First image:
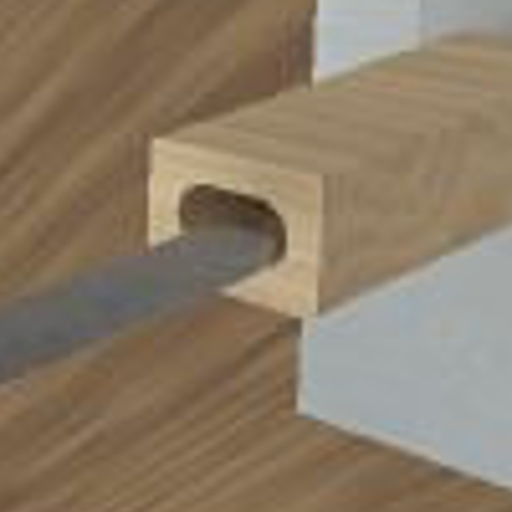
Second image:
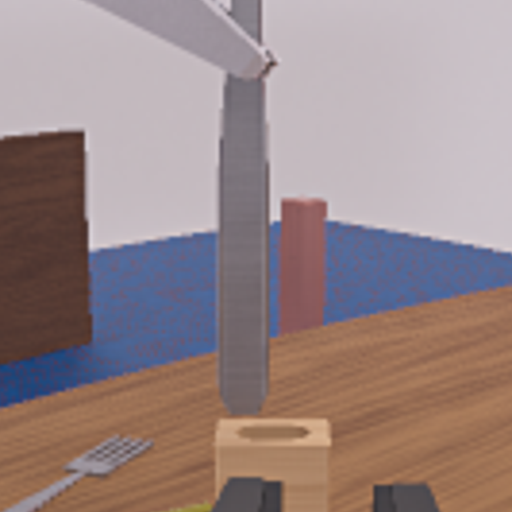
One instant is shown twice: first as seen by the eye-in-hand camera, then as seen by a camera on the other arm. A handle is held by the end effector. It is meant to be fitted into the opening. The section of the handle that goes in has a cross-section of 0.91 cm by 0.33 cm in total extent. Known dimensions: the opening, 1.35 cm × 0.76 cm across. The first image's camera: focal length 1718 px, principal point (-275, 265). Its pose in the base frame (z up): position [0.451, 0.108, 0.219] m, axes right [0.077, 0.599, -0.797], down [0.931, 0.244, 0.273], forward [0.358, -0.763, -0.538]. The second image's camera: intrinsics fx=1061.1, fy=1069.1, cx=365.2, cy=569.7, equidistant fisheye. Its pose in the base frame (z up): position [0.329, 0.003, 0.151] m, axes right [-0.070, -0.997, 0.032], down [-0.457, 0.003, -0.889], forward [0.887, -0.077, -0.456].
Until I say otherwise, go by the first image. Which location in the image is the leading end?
(249, 240)
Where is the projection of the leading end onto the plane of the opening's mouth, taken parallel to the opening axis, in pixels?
(274, 230)
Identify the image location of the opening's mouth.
(230, 226)
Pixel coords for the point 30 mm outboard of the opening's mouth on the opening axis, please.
(21, 312)
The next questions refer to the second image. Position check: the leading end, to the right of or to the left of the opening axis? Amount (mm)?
left, 5 mm
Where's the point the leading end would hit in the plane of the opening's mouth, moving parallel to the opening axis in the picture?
(244, 434)
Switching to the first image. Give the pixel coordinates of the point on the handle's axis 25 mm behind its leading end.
(72, 315)
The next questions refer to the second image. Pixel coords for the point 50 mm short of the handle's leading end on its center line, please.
(243, 135)
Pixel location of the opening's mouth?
(272, 432)
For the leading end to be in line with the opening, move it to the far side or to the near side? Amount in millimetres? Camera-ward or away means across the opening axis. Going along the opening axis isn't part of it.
far side, 1 mm
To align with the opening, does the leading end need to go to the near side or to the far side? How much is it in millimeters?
far side, 1 mm
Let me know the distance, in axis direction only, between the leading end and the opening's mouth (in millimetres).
4 mm
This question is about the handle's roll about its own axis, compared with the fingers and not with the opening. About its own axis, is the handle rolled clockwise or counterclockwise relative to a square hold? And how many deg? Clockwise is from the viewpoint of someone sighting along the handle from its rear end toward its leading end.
counterclockwise, 8°
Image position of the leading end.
(244, 413)
